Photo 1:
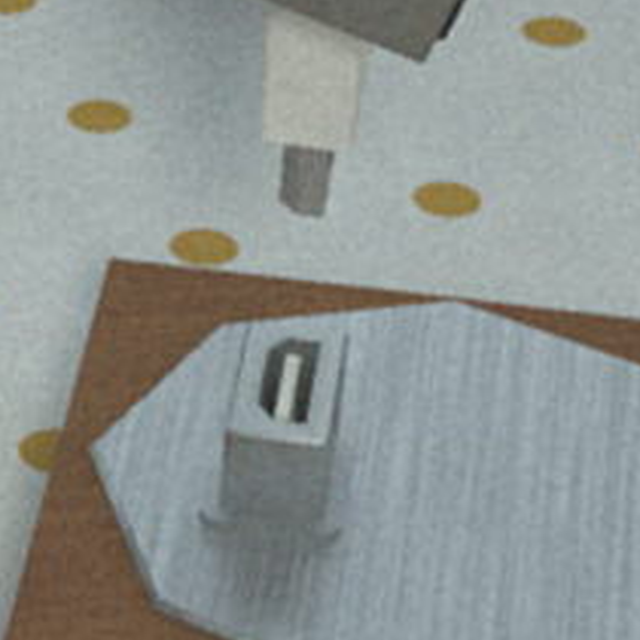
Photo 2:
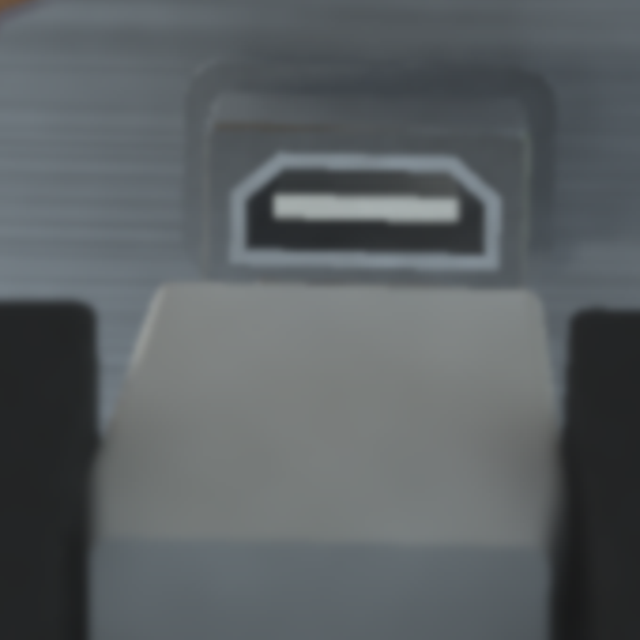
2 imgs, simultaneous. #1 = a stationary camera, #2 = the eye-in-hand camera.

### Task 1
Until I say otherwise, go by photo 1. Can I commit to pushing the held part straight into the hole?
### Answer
Yes. It's lined up and straight, so guide it straight in.
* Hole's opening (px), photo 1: (288, 379)
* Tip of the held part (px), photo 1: (307, 178)
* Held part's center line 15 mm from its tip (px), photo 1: (318, 46)
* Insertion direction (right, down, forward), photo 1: [0.02, 0.83, 0.56]
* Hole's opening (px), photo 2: (365, 211)
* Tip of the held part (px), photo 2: (353, 321)
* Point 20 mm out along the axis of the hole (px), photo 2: (357, 297)
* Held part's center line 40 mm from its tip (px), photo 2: (323, 600)
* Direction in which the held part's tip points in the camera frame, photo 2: [0.00, -0.14, 0.99]
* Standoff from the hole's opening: 24 mm
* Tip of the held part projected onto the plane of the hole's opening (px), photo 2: (363, 213)
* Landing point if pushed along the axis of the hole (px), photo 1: (289, 380)
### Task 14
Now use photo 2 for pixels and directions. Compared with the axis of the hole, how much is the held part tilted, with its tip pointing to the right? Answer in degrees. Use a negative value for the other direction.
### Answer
0
